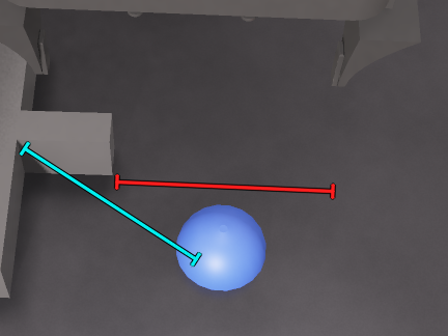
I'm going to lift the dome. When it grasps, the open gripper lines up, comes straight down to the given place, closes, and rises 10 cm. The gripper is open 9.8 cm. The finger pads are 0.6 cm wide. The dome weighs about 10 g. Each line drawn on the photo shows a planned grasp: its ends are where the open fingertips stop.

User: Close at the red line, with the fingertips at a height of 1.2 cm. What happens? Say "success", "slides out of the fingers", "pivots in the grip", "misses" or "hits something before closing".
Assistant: misses
